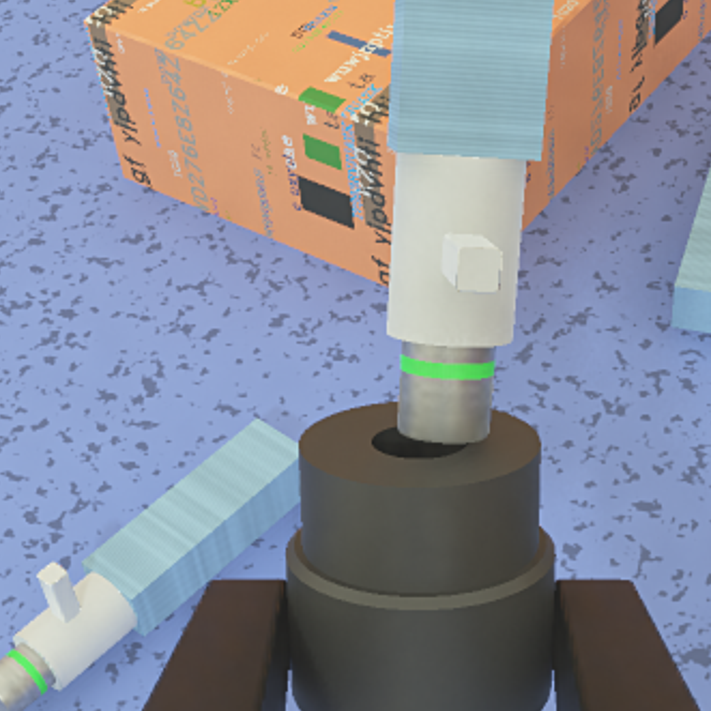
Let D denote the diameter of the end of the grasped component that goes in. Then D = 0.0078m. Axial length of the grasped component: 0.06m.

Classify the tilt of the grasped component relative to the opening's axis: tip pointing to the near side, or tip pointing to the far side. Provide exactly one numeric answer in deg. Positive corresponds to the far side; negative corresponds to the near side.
-8
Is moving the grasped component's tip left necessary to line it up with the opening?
yes
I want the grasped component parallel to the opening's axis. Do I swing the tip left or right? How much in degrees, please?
4° right
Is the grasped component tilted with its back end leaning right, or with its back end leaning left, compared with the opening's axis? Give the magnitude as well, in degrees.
4° right
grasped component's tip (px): [442, 433]
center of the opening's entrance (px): [419, 441]
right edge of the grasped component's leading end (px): [489, 435]
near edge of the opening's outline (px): [419, 458]
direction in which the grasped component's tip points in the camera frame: [-0.06, 0.96, 0.29]
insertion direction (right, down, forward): [0.01, 0.91, 0.42]
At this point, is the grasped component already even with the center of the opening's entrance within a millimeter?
yes
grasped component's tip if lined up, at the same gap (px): [419, 433]
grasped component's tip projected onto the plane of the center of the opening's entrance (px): [443, 440]
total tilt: 9°
